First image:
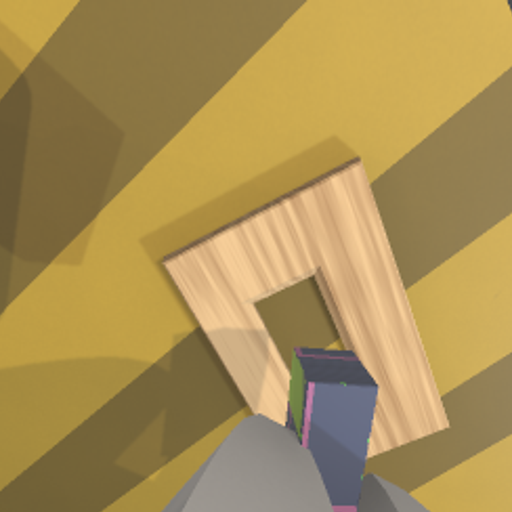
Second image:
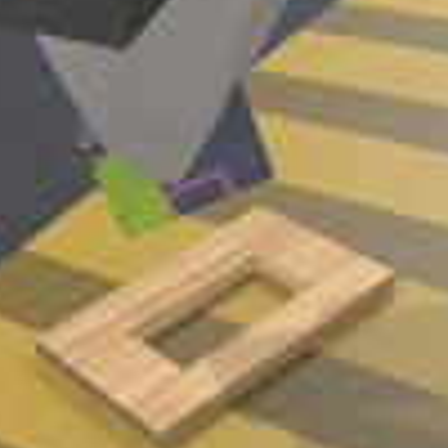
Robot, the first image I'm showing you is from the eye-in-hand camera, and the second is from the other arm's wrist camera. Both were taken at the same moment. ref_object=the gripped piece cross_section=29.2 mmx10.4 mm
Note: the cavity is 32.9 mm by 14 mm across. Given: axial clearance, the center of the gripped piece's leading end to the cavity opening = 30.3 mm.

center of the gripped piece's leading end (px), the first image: [313, 428]
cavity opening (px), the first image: [313, 357]
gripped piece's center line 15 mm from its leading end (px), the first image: [325, 462]
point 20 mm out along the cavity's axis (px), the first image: [323, 407]
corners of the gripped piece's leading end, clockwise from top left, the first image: [293, 346], [352, 350], [330, 499], [278, 497]
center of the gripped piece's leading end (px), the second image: [196, 194]
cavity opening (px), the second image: [220, 309]
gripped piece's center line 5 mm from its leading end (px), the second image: [187, 173]
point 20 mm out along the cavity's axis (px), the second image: [210, 229]
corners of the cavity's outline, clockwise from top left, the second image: [139, 333], [254, 261], [300, 286], [182, 363]
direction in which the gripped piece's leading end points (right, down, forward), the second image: [0.36, 0.65, 0.67]
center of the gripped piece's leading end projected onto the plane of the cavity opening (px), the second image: [213, 321]
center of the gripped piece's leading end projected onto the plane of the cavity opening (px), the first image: [300, 347]
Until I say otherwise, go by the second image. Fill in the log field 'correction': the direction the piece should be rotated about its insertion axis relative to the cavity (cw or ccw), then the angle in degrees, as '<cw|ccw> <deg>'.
ccw 31.0
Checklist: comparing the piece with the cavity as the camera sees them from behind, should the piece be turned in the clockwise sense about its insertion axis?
No
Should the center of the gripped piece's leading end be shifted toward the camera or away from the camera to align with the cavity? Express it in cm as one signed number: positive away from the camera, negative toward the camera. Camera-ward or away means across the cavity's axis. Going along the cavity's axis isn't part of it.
0.35
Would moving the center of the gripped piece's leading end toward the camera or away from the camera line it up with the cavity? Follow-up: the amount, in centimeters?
0.35 cm away
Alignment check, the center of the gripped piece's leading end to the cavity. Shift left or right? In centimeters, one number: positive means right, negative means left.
0.18
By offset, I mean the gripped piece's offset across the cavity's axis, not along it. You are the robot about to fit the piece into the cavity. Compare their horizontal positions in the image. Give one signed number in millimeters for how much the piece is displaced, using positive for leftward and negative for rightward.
+1.8 mm
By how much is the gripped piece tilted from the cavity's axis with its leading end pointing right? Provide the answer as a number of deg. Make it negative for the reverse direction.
14.3
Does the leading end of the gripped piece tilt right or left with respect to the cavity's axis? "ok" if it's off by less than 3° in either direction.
right
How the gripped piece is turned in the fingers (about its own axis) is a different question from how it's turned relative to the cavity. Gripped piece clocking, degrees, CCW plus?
+27.4°
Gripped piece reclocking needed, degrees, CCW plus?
-27.4°
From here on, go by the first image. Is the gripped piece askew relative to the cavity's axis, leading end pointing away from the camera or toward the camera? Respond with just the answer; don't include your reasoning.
away
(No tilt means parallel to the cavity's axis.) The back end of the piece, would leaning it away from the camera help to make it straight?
Yes
